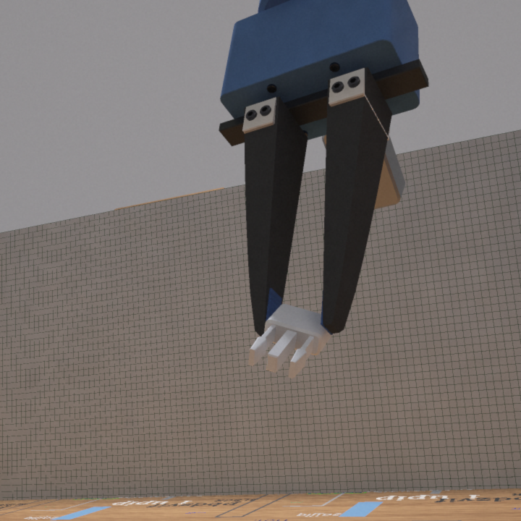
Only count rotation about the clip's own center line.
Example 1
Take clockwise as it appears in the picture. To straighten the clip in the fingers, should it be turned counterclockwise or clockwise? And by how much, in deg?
counterclockwise, 26°
